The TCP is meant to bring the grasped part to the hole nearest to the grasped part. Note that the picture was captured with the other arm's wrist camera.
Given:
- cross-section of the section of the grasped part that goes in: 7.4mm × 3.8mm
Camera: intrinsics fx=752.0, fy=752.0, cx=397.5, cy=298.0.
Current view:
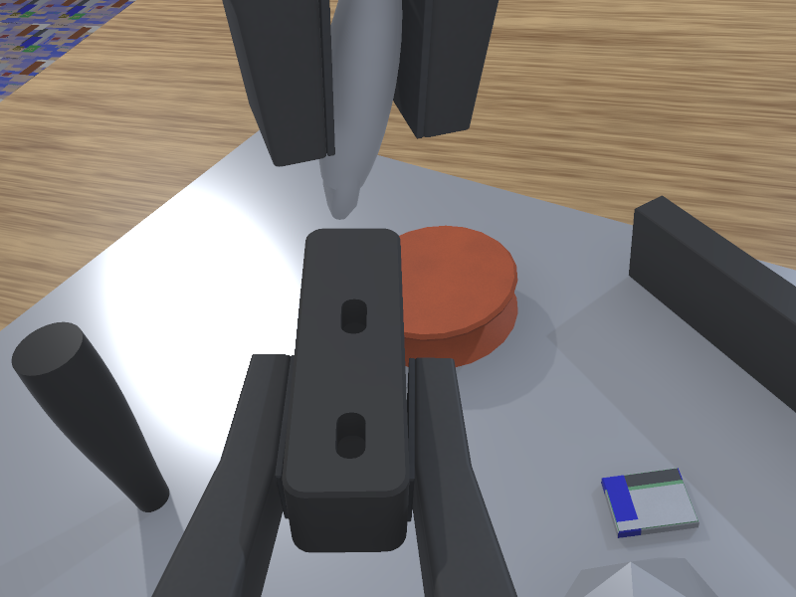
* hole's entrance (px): (353, 316)
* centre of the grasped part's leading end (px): (337, 209)
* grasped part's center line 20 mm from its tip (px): (357, 86)
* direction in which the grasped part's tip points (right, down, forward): [-0.18, 0.69, 0.70]
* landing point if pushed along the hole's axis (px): (342, 318)
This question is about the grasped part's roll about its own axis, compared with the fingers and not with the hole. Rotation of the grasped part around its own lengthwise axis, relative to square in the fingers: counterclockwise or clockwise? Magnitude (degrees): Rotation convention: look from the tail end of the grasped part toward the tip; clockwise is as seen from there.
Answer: 0°
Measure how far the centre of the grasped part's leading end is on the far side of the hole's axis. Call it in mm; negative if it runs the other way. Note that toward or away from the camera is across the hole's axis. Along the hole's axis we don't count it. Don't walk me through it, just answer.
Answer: -0.5
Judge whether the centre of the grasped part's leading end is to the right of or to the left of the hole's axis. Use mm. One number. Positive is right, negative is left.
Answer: -1.9
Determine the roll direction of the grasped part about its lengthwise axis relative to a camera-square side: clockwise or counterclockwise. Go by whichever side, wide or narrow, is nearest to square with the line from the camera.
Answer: counterclockwise
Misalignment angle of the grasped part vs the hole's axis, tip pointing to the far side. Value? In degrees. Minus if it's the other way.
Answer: 1
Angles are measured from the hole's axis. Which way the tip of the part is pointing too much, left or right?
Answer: It points too much to the left.
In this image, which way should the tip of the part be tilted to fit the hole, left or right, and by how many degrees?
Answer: Right, 10 degrees
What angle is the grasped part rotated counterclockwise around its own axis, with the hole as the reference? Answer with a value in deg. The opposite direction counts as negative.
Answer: 19
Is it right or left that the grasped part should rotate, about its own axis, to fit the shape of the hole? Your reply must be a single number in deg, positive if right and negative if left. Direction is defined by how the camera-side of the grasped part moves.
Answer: -19
